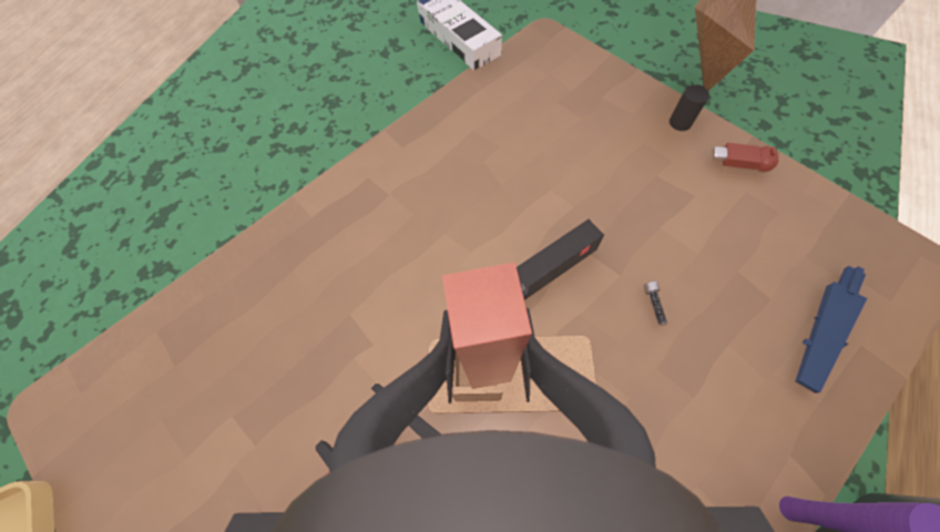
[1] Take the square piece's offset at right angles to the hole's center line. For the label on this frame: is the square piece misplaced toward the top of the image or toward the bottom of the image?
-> Bottom
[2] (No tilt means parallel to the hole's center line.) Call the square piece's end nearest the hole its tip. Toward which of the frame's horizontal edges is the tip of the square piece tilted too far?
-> Toward the top edge
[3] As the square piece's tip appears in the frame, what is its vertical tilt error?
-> Tip tilted up
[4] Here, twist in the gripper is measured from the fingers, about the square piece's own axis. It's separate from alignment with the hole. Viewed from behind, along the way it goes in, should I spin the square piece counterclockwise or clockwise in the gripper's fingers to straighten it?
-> clockwise
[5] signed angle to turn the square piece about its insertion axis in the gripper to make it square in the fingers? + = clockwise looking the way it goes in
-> +9°
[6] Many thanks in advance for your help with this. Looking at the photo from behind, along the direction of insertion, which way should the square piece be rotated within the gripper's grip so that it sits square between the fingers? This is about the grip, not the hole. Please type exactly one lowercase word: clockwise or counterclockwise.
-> clockwise
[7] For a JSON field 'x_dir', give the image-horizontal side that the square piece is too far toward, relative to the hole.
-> right
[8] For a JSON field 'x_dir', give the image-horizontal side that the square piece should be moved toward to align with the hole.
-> left
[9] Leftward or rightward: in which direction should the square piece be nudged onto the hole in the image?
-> Leftward
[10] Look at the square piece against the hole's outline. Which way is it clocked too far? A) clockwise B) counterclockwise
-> B
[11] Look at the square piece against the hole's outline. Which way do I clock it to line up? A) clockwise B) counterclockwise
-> A
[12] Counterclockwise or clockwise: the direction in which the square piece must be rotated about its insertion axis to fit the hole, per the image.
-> clockwise
